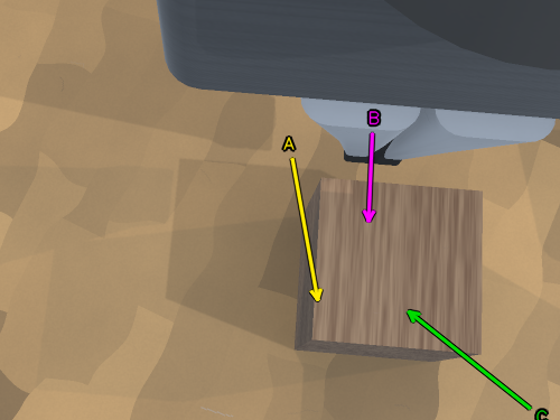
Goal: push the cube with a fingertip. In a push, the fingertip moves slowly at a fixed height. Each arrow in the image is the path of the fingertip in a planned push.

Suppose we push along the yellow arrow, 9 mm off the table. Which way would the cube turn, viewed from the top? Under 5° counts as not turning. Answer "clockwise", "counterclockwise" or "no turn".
counterclockwise
